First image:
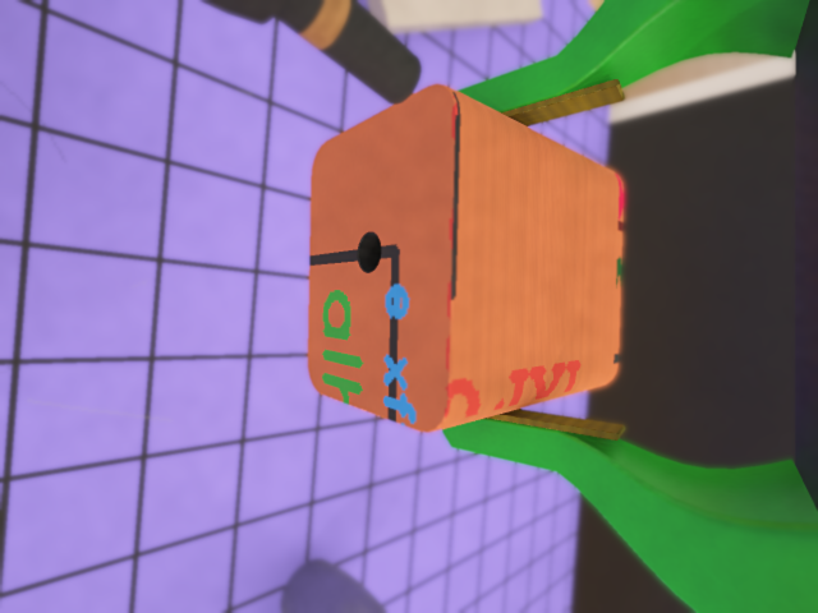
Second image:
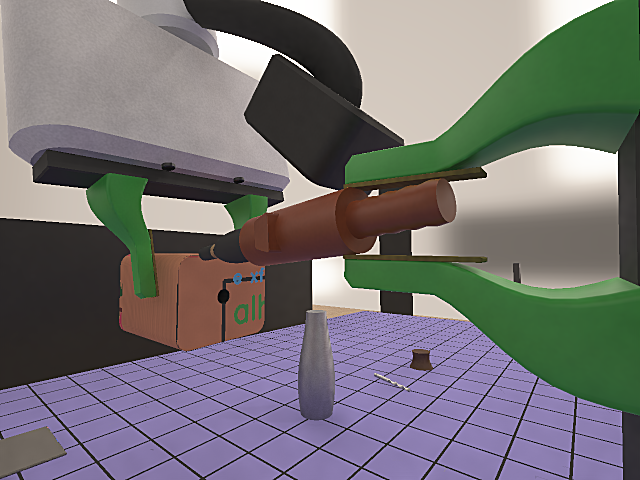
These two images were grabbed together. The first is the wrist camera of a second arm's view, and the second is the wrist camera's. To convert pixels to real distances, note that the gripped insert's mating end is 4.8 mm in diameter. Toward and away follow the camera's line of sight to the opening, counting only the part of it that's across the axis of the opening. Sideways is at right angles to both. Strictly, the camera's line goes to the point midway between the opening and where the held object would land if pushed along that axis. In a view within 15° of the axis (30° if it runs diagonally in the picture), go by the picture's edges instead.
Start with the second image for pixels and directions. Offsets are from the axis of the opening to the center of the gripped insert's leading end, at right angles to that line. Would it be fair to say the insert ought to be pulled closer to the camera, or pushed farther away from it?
pushed
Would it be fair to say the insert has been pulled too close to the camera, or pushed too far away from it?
pulled
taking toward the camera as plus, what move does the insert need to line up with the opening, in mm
-16.7 mm
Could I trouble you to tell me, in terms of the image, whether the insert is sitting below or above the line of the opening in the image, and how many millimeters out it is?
Above, 14.7 mm
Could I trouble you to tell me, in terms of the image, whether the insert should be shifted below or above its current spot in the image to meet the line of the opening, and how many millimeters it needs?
Below, 14.7 mm
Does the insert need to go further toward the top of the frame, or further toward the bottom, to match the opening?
Further toward the bottom
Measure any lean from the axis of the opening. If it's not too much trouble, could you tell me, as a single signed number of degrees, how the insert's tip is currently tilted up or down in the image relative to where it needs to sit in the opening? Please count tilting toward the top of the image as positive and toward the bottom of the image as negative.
-5°
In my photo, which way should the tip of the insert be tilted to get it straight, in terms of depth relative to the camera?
Toward the camera
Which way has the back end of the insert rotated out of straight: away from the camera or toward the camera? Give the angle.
Toward the camera, 10°
